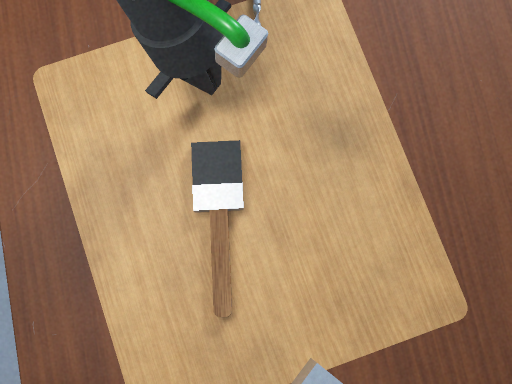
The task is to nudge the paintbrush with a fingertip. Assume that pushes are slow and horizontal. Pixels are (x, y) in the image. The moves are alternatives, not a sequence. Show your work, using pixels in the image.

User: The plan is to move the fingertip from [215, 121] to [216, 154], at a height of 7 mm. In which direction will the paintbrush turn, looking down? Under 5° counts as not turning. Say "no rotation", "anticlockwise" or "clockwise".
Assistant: Center of mass: [218, 208]
The line of the push goes through the center of mass.
That leaves almost no lever to turn it.
Answer: no rotation

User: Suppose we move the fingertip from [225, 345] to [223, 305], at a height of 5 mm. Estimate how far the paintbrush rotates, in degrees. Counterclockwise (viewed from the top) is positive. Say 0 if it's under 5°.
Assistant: Center of mass: [218, 208]
Looking along the push, its line passes 1 mm right of the center of mass.
That leaves almost no lever to turn it.
Answer: 0
